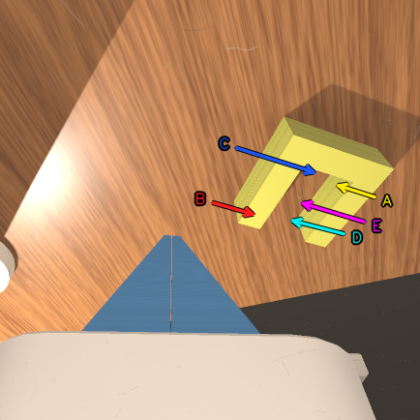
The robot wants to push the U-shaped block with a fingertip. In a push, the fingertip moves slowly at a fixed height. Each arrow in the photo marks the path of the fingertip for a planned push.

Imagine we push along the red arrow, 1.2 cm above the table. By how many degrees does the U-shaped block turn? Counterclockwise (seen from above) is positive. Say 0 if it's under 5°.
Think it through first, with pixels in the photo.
The push goes from [212, 202] to [252, 214].
In the photo, it goes mostly right.
The center of mass is at [310, 180].
The push's line passes below the center of mass.
Pushing right, below the center of mass, turns it counterclockwise.
Answer: 17
